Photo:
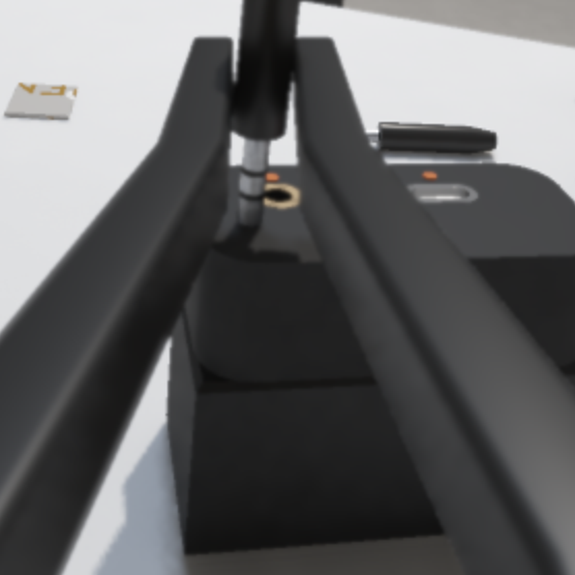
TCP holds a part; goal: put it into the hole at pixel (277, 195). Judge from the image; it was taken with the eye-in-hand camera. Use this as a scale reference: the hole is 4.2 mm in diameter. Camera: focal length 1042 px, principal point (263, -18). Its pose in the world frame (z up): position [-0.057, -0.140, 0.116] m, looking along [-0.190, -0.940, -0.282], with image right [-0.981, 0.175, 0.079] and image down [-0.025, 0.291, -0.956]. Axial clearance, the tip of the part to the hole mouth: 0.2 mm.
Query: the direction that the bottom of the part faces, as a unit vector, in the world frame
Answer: [0.01, -0.04, -1.00]

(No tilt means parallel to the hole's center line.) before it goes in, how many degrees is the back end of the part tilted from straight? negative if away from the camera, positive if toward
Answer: +2°

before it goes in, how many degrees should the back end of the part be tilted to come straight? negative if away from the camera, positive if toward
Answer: -2°

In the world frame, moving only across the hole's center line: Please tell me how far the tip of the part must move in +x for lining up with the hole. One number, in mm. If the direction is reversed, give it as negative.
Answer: -5.4

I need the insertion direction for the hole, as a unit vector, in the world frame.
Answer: [0.00, 0.00, -1.00]

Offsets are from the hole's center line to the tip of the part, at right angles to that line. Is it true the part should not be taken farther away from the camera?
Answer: No

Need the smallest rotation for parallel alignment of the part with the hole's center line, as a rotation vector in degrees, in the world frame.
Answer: [2, 0, 0]

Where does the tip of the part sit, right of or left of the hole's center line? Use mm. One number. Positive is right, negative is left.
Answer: -3.6

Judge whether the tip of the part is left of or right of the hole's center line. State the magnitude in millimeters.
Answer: left, 3.6 mm

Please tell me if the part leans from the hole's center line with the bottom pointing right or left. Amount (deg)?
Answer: left, 1°

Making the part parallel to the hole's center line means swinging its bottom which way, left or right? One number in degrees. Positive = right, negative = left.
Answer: +1

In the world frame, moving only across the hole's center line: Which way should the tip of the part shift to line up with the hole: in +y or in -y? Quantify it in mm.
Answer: -y, 7.7 mm

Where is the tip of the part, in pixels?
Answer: (249, 222)

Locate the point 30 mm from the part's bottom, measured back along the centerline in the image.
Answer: (270, 13)

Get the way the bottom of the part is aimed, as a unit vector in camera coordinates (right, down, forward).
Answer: [-0.09, 0.95, 0.31]

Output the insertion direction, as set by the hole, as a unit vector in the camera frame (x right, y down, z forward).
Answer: [-0.08, 0.96, 0.28]

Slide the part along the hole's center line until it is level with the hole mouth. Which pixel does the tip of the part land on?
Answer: (249, 223)

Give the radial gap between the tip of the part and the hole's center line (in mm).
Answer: 9.4 mm
